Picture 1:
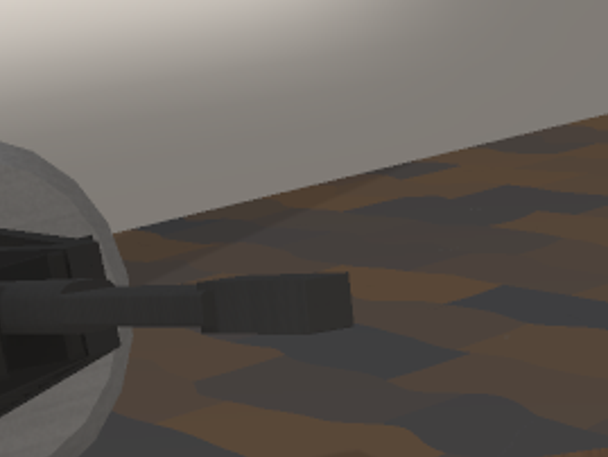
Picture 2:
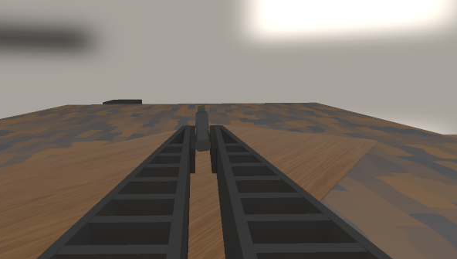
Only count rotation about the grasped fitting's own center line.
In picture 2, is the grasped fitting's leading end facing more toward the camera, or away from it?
Away

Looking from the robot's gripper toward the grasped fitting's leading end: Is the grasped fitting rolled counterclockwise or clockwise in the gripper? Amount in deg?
6° counterclockwise

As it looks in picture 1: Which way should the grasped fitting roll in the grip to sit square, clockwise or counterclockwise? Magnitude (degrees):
6° counterclockwise
